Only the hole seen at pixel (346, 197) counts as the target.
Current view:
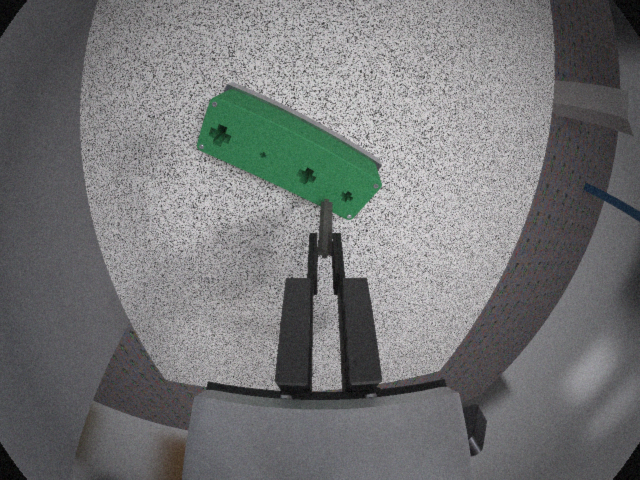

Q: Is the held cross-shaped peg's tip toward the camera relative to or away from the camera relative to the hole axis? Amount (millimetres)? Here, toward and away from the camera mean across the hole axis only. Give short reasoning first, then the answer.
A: Tip at (326, 203), hole at (346, 197)
Gap along the axis ≈ 2.9 mm
Pushed straight in, it lands at (326, 201)
Its miss has a component of 4.0 px away from the camera
Scale that way ≈ 0.91 px/mm
Offset = 4.0 / 0.91 = 4.4 mm
So: Away, 4.4 mm

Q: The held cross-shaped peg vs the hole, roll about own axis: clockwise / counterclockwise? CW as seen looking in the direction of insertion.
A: Counterclockwise

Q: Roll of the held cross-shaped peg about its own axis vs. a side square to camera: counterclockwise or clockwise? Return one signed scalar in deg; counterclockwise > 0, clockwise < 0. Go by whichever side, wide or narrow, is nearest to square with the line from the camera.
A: +1

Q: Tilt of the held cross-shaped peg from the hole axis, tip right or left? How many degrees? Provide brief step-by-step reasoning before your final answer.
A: Tip at (326, 203)
50 mm back along its center line: (325, 244)
If it were straight, that would be at (325, 244)
The difference has a component of 0.0 px left
At about 1.37 px/mm, that's 0.0 / 1.37 = 0.0 mm
Its tail end leans asin(0.0 / 50) = 0° that way
So: 0°
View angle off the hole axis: 35°
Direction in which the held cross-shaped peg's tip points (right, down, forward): [0.05, -0.71, 0.70]
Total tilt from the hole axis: 0°
